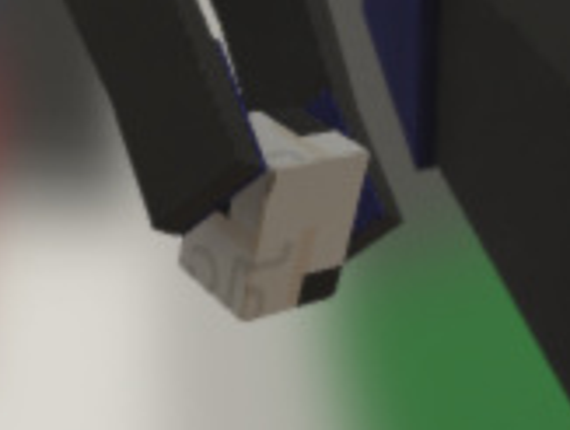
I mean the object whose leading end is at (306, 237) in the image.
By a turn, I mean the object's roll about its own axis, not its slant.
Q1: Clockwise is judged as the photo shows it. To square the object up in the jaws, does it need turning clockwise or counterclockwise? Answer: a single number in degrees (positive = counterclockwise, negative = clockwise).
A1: -23
